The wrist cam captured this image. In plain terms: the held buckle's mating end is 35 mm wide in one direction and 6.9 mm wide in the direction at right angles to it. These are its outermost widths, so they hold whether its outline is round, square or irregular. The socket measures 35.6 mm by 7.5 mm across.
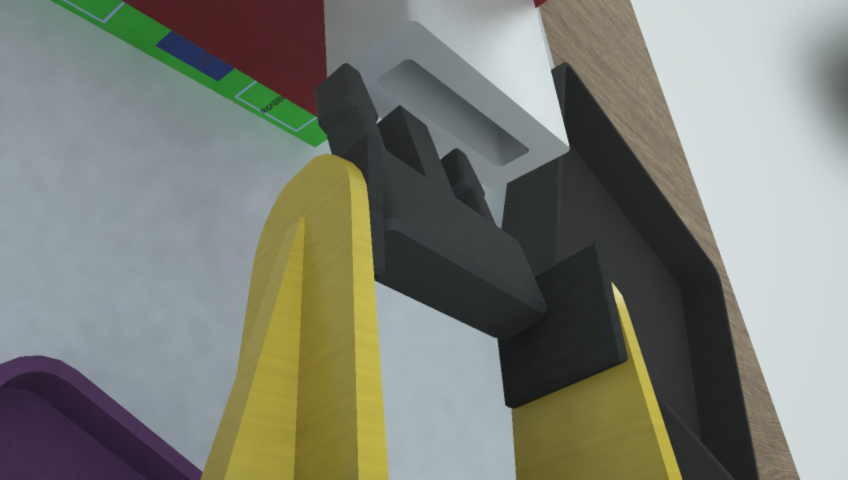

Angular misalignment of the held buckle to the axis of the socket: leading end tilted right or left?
left
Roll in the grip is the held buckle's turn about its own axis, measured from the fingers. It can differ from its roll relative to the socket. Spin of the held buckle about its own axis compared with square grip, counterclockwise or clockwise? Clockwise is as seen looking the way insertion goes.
clockwise
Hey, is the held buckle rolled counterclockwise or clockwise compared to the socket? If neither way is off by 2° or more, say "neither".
clockwise
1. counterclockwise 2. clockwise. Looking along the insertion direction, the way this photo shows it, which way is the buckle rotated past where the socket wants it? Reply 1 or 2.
2
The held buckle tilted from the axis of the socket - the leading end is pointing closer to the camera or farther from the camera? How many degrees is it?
farther, 7°
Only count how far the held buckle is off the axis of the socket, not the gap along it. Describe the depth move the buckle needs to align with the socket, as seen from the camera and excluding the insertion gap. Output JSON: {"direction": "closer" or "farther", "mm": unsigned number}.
{"direction": "farther", "mm": 7.8}
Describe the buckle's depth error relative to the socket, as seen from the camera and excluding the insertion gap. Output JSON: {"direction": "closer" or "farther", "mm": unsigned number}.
{"direction": "closer", "mm": 7.8}
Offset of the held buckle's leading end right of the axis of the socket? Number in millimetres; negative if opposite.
-10.6
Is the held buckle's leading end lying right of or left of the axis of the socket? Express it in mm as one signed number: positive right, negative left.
-10.6
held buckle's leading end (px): (396, 126)
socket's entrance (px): (459, 118)
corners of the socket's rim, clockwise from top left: (374, 80), (409, 56), (531, 150), (499, 167)
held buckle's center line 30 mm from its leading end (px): (449, 271)
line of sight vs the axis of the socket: 52°
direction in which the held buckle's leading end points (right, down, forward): [-0.26, -0.76, 0.59]
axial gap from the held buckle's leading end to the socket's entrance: 5.9 mm
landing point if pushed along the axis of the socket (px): (393, 97)
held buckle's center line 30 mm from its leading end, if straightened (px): (414, 293)
